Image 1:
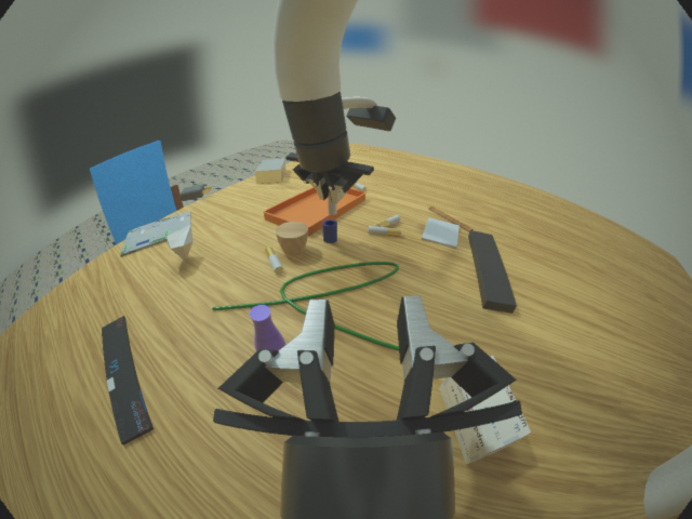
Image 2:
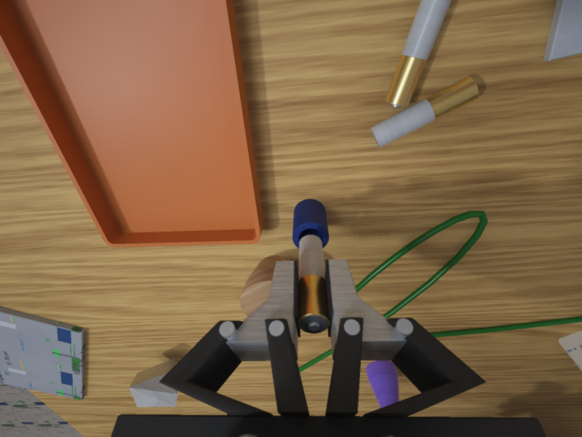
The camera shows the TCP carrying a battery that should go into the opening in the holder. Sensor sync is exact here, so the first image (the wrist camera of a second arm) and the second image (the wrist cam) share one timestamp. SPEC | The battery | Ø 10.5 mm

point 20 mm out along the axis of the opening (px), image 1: (329, 208)
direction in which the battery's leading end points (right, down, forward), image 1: [-0.02, 0.81, 0.59]
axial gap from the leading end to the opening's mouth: 11.0 mm
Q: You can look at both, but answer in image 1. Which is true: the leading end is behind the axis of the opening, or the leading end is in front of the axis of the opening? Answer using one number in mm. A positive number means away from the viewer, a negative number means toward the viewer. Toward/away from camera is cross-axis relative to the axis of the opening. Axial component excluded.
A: 4.4
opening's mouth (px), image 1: (330, 222)
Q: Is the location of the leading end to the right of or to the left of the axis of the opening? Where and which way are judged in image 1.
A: right
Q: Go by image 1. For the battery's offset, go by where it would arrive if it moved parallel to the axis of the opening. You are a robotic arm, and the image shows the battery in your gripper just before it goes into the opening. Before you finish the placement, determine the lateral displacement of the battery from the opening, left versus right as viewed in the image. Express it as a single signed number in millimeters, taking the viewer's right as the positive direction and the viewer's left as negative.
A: +2.9 mm
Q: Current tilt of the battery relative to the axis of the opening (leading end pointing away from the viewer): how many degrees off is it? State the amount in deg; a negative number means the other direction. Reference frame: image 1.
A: 0
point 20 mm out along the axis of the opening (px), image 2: (311, 265)
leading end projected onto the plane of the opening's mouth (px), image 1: (332, 221)
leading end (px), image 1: (332, 213)
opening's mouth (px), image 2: (310, 238)
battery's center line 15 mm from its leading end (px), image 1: (332, 202)
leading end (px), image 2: (310, 243)
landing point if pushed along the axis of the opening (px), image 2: (310, 229)
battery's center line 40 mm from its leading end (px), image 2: (313, 314)
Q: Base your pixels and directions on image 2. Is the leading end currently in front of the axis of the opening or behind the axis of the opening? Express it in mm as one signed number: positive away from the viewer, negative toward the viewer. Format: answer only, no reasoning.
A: -5.3
